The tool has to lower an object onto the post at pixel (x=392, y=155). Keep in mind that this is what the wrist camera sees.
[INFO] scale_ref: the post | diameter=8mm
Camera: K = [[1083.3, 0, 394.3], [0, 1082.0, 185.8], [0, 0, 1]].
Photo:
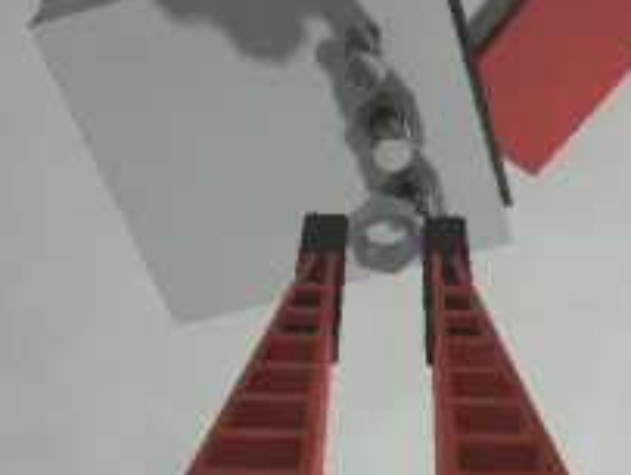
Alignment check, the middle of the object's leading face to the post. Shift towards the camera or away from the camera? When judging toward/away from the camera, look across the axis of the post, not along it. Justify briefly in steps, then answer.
Leading end at (385, 224), post at (392, 155)
Gap along the axis ≈ 12.4 mm
Pushed straight on, it lands at (383, 191)
Its miss has a component of 35.2 px away from the camera
Scale that way ≈ 4.31 px/mm
Offset = 35.2 / 4.31 = 8.2 mm
Answer: Towards
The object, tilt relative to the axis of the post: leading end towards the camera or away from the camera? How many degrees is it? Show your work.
Leading end at (385, 224)
10 mm back along its center line: (385, 251)
If it were straight, that would be at (387, 254)
The difference has a component of 2.4 px towards the camera
At about 4.48 px/mm, that's 2.4 / 4.48 = 0.5 mm
Its back end leans asin(0.5 / 10) = 3° that way, so its leading end points away from the camera
Answer: 3 degrees away
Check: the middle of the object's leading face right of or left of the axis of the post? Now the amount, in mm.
2.3 mm left
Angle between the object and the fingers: 0 degrees
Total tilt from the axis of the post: 4 degrees
